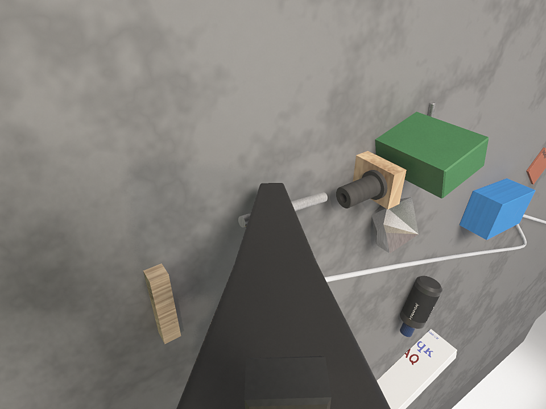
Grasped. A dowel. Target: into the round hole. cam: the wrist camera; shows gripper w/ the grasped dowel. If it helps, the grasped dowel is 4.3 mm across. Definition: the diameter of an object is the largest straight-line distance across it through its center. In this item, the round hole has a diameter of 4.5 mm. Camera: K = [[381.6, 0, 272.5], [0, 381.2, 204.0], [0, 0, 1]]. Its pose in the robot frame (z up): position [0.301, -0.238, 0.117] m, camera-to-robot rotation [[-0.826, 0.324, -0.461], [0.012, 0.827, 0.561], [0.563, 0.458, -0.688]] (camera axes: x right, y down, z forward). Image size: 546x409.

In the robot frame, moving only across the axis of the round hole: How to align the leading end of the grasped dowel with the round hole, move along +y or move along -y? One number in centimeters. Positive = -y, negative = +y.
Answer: -0.3
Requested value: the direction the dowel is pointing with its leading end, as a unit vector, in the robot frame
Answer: [-0.98, 0.18, -0.10]
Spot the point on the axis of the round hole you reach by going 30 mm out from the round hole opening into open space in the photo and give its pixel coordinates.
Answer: (289, 220)
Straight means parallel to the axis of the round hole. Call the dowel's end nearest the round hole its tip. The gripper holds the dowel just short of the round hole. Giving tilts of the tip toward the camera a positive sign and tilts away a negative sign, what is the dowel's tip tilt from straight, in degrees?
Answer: -11°
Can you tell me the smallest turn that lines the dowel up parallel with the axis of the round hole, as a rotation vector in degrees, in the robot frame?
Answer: [0, 6, 10]
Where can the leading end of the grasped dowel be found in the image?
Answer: (323, 197)
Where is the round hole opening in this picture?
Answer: (343, 198)
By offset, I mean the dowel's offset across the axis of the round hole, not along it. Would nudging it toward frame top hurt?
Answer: Yes
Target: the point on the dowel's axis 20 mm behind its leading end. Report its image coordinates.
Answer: (290, 207)
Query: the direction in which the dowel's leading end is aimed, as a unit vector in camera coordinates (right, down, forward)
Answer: [0.75, -0.21, 0.62]
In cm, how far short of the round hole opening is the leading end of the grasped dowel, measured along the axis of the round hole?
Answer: 1.0 cm
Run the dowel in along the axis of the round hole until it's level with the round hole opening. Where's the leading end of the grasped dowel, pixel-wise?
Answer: (340, 190)
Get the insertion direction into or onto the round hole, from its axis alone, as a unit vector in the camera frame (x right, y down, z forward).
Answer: [0.83, -0.32, 0.46]
